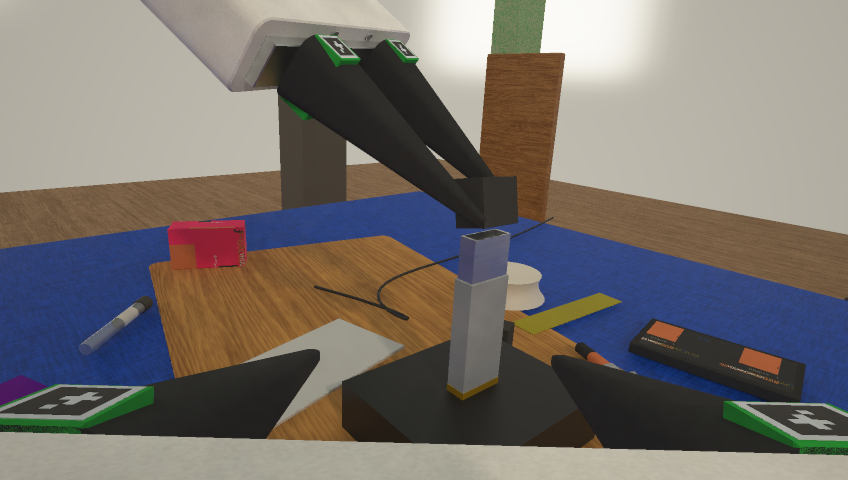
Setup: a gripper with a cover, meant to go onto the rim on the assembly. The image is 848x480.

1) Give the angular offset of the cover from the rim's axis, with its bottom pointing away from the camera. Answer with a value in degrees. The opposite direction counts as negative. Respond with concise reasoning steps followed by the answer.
If it were straight, the cover would be seen about 75° from end-on
It's seen about 86° from end-on
Its back end leans 86 - 75 = 11° further from the camera, so its bottom points nearer to the camera
Answer: -11
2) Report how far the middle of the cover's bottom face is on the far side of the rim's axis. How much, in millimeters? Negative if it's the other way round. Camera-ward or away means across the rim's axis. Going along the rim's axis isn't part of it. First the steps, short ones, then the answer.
Bottom at x=488, y=225, rim at x=486, y=234
Gap along the axis ≈ 5.9 mm
Pushed straight on, it lands at x=487, y=236
Its miss has a component of 1.9 px nearer to the camera
Scale that way ≈ 0.52 px/mm
Offset = 1.9 / 0.52 = 3.7 mm
Answer: -3.7
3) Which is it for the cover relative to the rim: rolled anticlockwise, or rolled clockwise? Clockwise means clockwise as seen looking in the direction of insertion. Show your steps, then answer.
Across its bottom, its midline runs from x=474, y=225 to x=502, y=225
Matched to the rim, that would run from x=476, y=225 to x=500, y=226
So it's rolled about 10° anticlockwise
Answer: Anticlockwise
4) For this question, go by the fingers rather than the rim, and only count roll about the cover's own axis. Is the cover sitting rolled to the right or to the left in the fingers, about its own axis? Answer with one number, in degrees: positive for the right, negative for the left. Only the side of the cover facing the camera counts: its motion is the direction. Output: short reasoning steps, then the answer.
Across its bottom, its midline runs from x=474, y=225 to x=502, y=225
Square in the fingers, that would run from x=472, y=226 to x=504, y=225
So it's rolled about 14° to the left
Answer: -14
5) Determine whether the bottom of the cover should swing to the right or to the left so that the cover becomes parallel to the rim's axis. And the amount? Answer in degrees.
7° left
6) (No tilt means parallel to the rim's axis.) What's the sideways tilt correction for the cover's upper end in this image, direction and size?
Right, 7°
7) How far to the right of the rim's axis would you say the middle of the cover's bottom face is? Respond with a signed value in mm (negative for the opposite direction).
+0.6
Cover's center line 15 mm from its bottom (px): x=487, y=196
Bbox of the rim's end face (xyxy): [460, 228, 510, 241]
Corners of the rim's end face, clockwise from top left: x=460, y=235, x=495, y=228, x=510, y=233, x=475, y=241
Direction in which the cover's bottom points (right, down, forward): [0.05, 0.99, 0.10]
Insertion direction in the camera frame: [-0.05, 0.96, 0.29]
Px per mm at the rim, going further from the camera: 0.5
